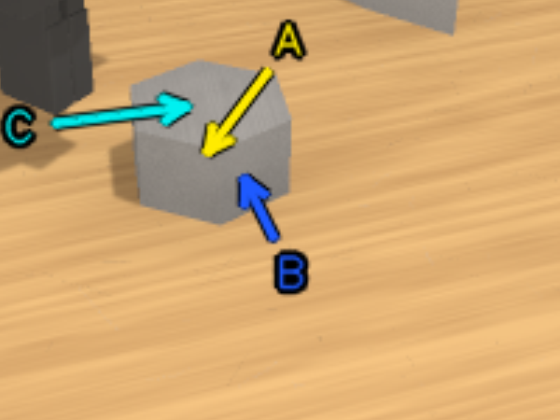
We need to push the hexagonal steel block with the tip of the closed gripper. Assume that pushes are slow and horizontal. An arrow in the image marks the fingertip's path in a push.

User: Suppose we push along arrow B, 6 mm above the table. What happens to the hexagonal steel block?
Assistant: It slides, and turns counterclockwise by about 15° (seen from above).

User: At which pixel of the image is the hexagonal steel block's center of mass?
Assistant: (209, 139)
